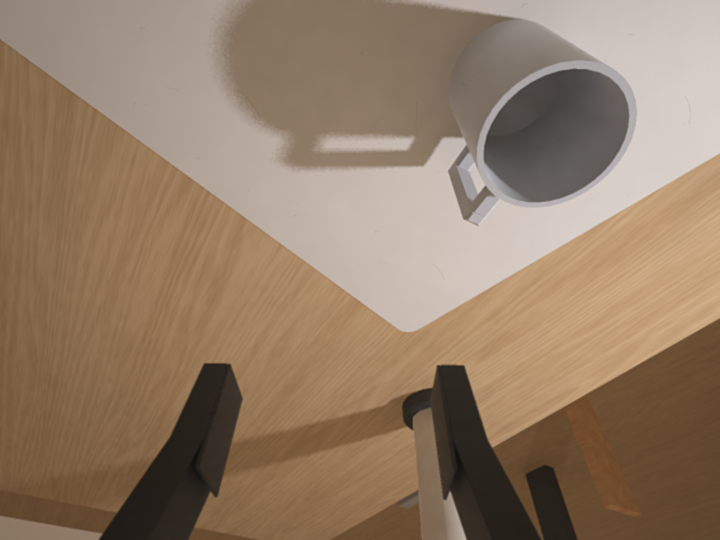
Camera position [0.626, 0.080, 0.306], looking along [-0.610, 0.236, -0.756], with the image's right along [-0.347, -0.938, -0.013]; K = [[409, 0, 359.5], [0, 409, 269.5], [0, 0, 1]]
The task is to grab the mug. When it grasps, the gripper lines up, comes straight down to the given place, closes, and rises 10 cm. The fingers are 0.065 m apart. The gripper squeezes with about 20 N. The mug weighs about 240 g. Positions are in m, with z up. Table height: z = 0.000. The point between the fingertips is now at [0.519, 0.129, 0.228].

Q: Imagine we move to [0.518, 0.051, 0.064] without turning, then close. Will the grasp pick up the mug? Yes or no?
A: Yes
